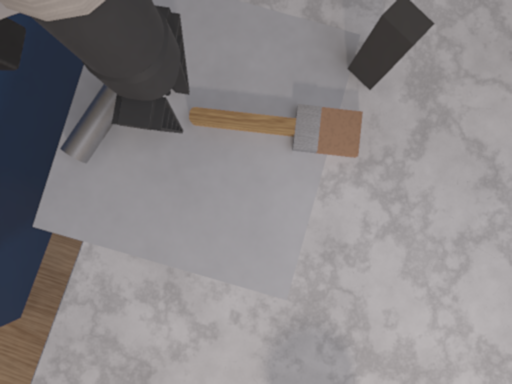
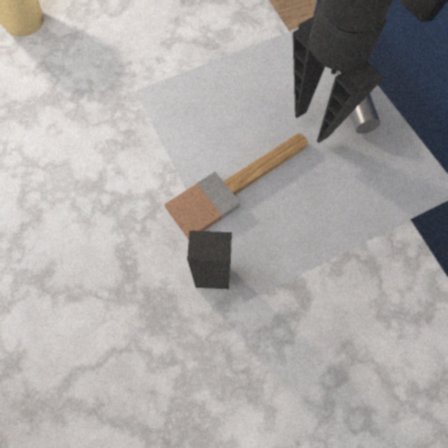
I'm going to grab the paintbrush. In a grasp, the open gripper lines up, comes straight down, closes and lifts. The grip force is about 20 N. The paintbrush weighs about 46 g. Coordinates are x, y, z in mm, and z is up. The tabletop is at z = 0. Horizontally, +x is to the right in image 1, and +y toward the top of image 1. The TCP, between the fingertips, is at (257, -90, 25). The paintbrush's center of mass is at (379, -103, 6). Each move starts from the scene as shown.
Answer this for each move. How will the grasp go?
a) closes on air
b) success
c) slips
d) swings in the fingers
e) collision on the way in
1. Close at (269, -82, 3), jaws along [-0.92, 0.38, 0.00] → e
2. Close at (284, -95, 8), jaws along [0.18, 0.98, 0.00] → b
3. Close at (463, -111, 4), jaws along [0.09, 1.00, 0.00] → a
